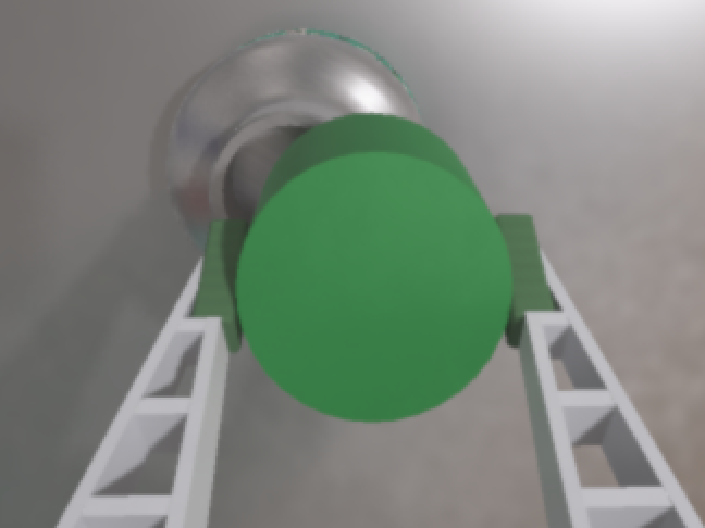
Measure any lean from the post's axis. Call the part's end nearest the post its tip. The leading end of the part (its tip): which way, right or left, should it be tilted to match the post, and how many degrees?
Right, 2°
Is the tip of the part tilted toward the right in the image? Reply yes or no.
no
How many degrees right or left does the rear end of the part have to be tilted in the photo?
2° left.
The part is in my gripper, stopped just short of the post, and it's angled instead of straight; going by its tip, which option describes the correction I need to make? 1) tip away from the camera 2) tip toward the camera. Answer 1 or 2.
1
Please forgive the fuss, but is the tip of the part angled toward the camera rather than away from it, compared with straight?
Yes
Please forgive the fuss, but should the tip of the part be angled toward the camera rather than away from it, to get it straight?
No
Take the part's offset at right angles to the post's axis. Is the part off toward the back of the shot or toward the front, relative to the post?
Toward the front
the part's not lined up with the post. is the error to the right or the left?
to the right
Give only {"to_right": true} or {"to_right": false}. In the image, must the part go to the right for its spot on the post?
{"to_right": false}
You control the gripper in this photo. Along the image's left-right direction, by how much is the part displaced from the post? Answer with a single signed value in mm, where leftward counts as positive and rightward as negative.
-16.0 mm
